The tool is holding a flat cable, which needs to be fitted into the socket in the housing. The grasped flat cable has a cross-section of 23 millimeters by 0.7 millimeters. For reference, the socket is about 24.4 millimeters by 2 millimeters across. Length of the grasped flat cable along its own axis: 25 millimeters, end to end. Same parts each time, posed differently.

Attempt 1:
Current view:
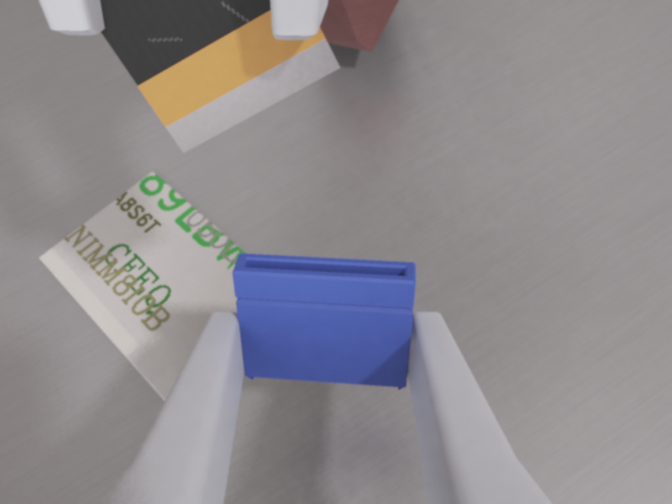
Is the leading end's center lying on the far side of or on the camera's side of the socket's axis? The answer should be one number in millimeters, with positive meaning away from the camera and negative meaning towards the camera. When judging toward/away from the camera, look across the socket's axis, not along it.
-0.2
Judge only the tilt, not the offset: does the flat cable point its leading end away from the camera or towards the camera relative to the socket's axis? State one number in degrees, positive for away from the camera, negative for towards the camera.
-5.2
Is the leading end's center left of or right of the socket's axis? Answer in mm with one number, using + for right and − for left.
-7.9
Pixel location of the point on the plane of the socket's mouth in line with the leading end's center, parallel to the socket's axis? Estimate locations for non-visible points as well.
(272, 269)
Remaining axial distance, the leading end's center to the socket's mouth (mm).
25.7 mm

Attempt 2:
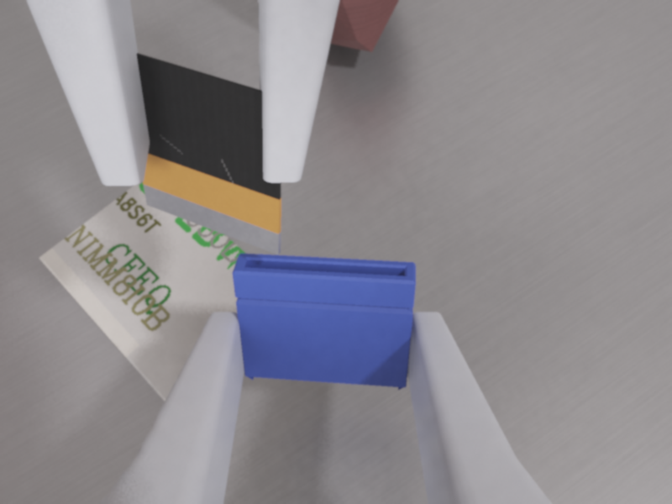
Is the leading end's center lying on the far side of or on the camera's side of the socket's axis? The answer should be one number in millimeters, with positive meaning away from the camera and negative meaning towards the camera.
+3.9
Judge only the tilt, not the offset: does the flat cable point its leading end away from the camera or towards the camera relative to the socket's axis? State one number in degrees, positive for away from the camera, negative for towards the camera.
+7.2
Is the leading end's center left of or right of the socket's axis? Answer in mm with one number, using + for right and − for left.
-16.4
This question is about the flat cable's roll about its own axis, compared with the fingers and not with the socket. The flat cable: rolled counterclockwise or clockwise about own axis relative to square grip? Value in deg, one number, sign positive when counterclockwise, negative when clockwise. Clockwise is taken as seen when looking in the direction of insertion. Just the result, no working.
-31.9
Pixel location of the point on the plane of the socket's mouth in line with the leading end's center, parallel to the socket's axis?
(216, 259)
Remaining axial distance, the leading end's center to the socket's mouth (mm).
5.9 mm

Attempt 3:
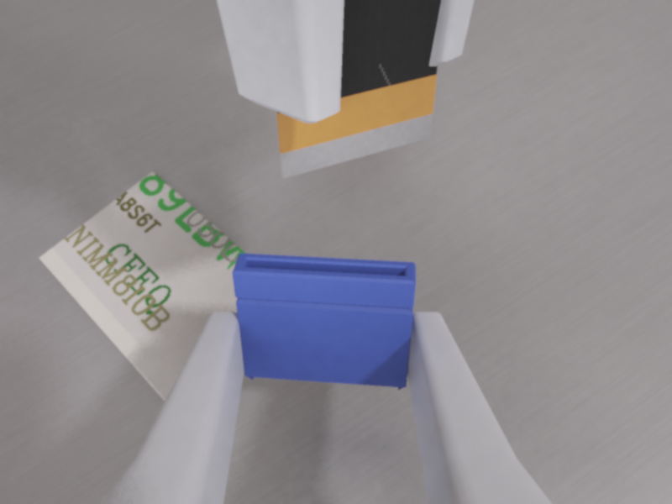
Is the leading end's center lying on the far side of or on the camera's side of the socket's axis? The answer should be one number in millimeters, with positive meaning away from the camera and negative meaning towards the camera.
+3.5
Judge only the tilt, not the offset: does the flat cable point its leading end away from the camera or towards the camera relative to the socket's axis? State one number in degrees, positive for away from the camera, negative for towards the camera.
+6.9
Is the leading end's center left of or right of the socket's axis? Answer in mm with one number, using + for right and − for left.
+4.9
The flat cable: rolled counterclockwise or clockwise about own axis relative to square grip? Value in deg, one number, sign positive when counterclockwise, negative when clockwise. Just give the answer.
-22.6
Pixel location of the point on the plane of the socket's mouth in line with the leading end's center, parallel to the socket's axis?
(356, 252)
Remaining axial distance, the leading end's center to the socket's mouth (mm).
16.9 mm

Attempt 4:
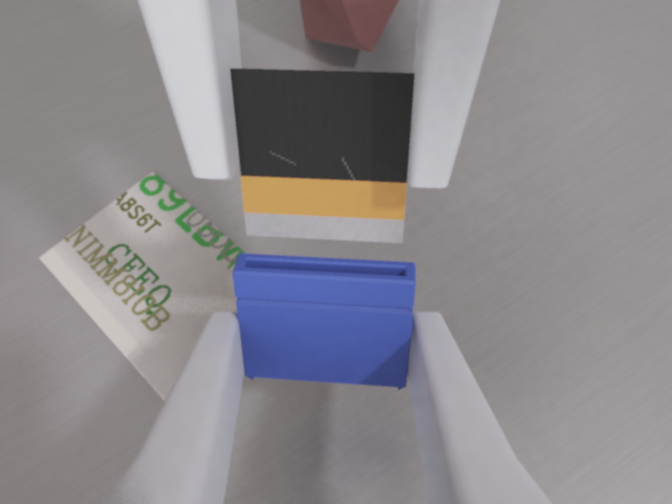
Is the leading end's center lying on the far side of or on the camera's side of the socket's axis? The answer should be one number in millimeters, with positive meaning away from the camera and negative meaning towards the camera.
0.0
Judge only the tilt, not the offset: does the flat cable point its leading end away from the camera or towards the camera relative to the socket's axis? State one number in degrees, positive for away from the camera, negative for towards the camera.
0.0
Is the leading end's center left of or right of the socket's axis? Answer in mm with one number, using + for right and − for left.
0.0
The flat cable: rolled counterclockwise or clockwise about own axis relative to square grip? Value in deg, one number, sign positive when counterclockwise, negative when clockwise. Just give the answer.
0.0
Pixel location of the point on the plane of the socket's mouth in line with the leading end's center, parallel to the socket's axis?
(324, 266)
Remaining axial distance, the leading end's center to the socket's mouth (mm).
5.3 mm

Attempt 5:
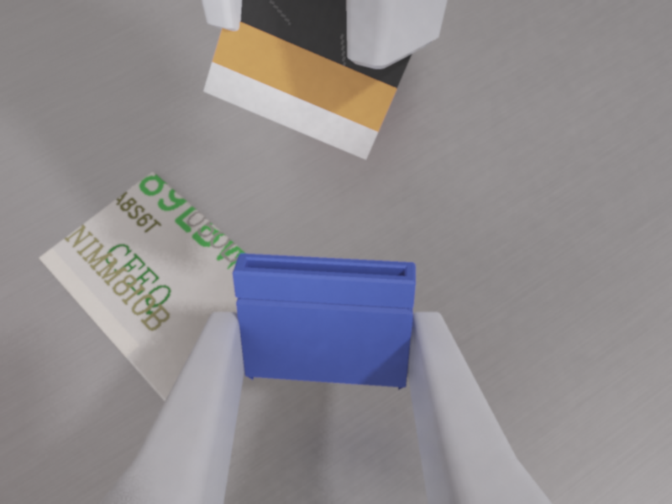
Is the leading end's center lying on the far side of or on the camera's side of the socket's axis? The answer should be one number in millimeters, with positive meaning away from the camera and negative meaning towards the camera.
+0.7
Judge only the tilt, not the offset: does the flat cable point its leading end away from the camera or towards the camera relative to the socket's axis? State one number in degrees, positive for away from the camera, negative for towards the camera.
-7.1
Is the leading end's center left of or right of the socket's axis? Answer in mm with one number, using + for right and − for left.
-4.8
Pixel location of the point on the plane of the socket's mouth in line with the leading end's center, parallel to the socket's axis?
(292, 264)
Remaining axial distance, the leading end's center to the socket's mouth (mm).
23.1 mm

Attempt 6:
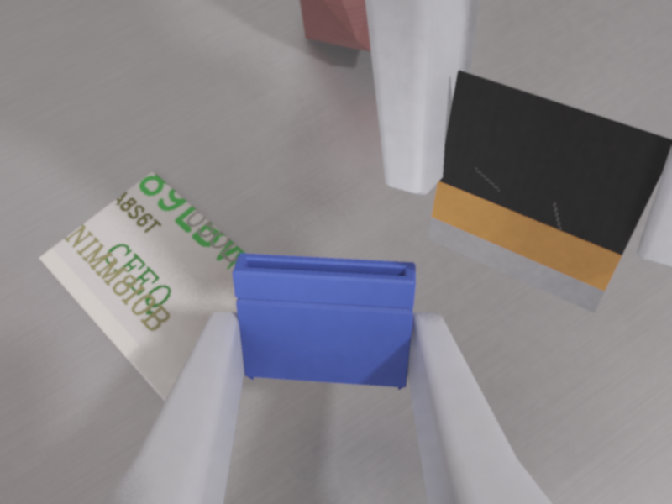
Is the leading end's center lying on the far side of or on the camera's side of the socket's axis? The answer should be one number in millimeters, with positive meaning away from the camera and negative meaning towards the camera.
-8.0
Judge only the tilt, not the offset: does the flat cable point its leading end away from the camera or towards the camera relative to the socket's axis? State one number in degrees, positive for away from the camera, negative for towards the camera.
+8.7
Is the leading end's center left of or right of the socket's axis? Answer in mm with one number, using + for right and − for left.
+25.4
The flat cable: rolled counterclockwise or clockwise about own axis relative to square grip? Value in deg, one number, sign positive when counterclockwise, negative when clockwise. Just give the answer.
-2.8
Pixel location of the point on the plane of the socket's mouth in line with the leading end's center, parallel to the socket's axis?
(498, 317)
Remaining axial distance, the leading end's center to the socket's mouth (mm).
7.8 mm

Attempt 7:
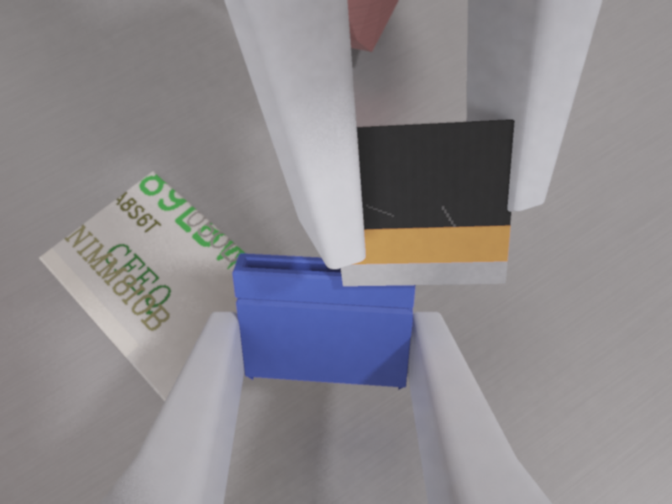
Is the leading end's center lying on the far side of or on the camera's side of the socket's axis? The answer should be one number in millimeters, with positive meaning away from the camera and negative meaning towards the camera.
-4.6
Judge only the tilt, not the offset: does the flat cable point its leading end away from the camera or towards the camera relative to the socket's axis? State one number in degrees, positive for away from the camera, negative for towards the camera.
+2.4
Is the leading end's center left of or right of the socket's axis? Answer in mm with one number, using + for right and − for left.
+14.6
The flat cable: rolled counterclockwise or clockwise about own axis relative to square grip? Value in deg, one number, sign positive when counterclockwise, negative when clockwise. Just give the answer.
-25.6
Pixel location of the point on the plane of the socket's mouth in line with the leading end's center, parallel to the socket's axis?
(422, 289)
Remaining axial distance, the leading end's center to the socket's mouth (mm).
1.2 mm

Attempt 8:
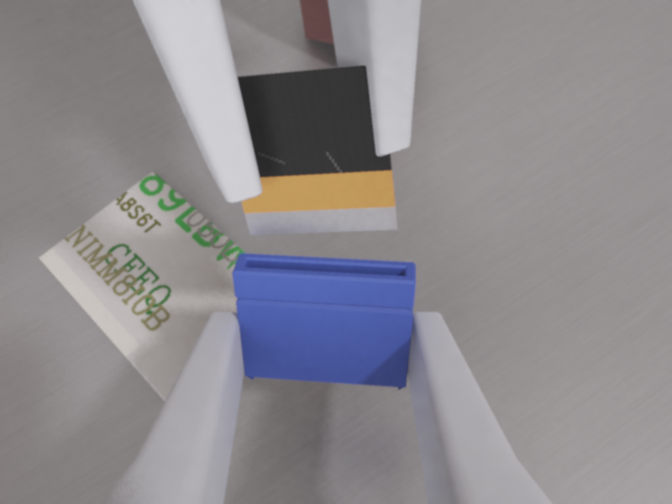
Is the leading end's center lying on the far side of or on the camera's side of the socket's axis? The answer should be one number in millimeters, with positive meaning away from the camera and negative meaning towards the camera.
+3.9
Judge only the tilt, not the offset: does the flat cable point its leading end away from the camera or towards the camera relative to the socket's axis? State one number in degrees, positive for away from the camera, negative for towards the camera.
-0.8
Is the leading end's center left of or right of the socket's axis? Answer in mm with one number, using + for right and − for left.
-0.2
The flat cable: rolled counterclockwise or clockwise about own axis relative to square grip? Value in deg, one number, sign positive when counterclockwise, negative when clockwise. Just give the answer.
-29.9
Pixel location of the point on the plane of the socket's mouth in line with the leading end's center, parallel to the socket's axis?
(322, 251)
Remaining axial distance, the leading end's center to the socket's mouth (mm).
3.9 mm
